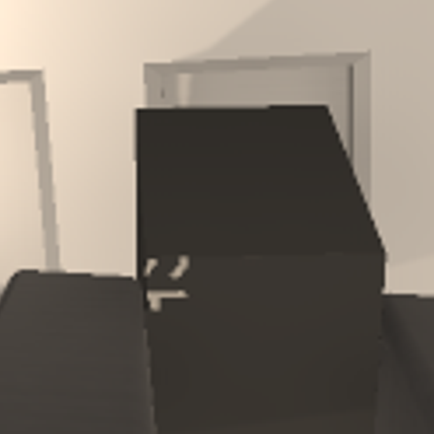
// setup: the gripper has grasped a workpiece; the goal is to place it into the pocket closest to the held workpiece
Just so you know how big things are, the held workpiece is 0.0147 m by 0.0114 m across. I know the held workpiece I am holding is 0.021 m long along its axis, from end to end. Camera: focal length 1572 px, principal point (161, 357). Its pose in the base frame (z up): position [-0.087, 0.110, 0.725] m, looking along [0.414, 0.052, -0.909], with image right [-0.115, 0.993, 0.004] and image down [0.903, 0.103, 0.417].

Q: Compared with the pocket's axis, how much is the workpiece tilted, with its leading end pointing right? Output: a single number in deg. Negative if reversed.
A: -1
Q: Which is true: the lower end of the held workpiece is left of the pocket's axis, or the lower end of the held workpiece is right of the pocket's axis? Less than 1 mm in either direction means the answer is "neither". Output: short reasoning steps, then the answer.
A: Leading end at (229, 220), pocket at (260, 190)
Gap along the axis ≈ 5.7 mm
Pushed straight in, it lands at (225, 190)
Its miss has a component of 34.9 px left
Scale that way ≈ 15.45 px/mm
Offset = 34.9 / 15.45 = 2.3 mm
So: left
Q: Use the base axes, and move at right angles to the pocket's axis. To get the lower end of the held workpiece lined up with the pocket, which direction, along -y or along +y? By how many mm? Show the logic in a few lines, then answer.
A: Move right ≈ 2.3 mm, along [-0.28, 0.96, 0.00]
Move farther from the camera ≈ 0.4 mm, along [0.96, 0.28, 0.00]
y: 2.3 × 0.96 + 0.4 × 0.28 = 2.3 mm
So: 2.3 mm +y
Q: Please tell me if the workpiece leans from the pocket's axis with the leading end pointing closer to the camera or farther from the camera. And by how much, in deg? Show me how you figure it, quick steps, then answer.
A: Leading end at (229, 220)
20 mm back along its center line: (259, 377)
If it were straight, that would be at (246, 355)
The difference has a component of 23.8 px farther from the camera
At about 18.02 px/mm, that's 23.8 / 18.02 = 1.3 mm
Its rear end leans asin(1.3 / 20) = 4° that way, so its leading end points closer to the camera
So: 4° closer
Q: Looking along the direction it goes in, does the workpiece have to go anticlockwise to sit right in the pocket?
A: Yes
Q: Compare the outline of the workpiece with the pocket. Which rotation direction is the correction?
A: Counterclockwise
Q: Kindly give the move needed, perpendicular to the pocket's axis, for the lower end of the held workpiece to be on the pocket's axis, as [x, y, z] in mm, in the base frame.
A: [-0.3, 2.3, 0.0]
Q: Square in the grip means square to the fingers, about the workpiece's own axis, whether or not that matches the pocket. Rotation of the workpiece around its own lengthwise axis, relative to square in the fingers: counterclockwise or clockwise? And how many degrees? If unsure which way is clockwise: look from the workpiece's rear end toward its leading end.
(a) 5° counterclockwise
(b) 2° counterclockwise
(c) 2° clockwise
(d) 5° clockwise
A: a
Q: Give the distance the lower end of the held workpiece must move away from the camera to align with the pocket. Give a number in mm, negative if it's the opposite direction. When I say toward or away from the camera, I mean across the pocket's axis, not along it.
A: 0.4
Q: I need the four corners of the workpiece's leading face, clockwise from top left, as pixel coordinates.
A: (134, 108), (327, 104), (316, 324), (137, 328)
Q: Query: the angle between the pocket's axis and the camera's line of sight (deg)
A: 19
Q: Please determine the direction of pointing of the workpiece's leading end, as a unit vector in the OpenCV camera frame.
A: [-0.04, -0.47, 0.88]
